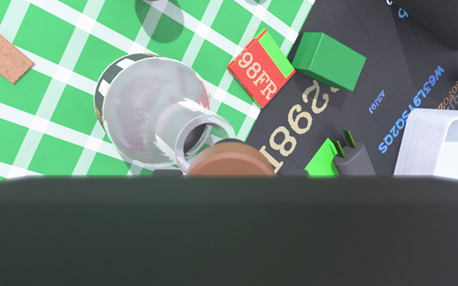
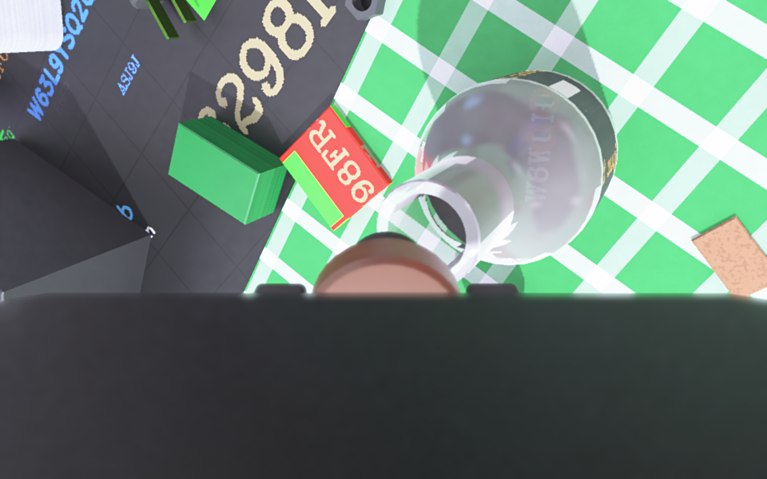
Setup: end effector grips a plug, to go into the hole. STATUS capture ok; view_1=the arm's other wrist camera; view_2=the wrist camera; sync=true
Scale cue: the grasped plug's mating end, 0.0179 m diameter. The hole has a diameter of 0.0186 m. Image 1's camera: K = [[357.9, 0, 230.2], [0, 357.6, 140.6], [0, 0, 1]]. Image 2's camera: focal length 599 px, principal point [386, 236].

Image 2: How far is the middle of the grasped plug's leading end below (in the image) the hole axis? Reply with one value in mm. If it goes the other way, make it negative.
+1.0
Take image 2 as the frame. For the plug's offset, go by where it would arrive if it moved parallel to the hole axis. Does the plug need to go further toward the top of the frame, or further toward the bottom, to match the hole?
Further toward the top
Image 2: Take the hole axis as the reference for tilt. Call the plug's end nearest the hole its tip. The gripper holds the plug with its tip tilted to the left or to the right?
The tip is tilted to the left.
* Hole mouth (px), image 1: [207, 147]
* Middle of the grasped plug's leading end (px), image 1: [230, 161]
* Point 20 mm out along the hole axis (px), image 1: [231, 165]
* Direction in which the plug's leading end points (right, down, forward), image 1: [0.00, -0.32, 0.95]
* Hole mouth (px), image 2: [425, 235]
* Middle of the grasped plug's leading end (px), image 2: [386, 270]
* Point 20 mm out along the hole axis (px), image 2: [384, 266]
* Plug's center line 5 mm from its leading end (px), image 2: [386, 280]
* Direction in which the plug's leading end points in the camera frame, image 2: [0.00, -0.32, 0.95]
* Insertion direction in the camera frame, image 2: [0.45, -0.30, 0.84]
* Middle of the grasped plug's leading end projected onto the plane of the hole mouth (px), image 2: [425, 239]
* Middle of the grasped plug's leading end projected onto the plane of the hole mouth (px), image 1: [207, 144]
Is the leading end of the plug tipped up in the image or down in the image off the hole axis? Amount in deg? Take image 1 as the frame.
1° up
